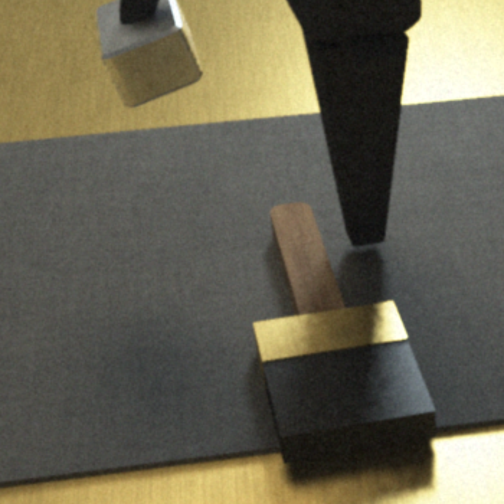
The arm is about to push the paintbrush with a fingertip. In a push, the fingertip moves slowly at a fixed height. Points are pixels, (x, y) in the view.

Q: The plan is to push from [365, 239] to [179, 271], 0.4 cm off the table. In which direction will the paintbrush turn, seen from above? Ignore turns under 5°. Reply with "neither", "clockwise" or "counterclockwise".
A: counterclockwise
